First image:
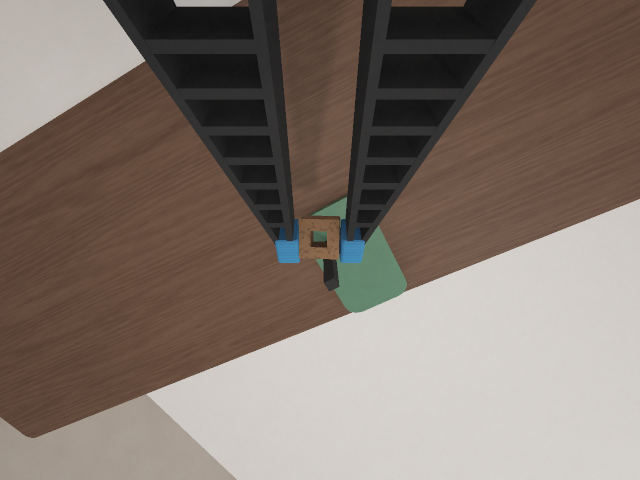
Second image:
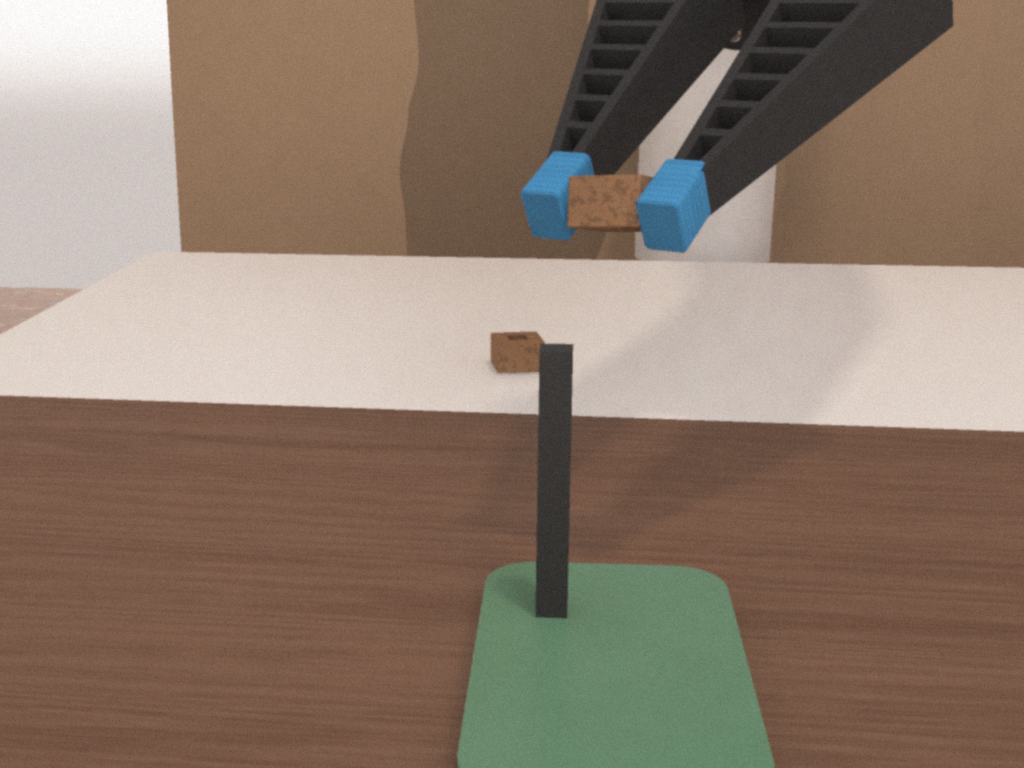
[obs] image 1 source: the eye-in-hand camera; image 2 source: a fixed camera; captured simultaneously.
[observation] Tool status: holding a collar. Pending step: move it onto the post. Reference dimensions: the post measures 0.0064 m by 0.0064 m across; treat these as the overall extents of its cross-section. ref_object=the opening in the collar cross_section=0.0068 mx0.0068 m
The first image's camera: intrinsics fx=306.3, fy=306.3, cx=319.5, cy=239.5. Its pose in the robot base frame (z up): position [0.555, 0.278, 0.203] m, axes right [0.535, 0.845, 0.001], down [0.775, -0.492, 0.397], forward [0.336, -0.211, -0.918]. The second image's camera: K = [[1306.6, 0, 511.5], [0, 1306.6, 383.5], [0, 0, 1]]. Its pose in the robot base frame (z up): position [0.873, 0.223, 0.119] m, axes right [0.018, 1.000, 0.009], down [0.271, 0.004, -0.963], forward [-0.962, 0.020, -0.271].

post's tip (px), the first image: [331, 284]
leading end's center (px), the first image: [321, 234]
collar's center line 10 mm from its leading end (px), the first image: [319, 239]
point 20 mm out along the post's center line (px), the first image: [333, 306]
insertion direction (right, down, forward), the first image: [0.00, -0.40, 0.92]
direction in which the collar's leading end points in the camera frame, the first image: [0.09, -0.22, 0.97]
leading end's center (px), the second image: [619, 229]
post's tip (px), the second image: [556, 347]
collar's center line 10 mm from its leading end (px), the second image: [621, 182]
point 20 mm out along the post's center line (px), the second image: [558, 243]
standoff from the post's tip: 17 mm
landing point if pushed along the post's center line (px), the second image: [617, 309]
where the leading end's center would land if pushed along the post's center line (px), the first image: [321, 221]

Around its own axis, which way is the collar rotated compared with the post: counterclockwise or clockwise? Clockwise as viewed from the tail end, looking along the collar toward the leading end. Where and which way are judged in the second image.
clockwise

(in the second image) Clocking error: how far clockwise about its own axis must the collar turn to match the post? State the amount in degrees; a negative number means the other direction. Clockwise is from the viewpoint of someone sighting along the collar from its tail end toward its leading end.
-29

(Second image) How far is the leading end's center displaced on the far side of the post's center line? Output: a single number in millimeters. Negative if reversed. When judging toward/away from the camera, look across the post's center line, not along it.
35

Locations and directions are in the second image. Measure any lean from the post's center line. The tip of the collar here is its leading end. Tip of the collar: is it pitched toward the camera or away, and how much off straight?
Toward, 12°

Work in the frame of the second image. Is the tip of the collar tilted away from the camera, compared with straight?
No

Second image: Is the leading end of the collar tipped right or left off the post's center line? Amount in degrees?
0°

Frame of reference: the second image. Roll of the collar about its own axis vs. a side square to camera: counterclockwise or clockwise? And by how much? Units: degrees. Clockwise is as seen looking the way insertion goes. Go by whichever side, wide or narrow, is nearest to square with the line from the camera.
27° clockwise
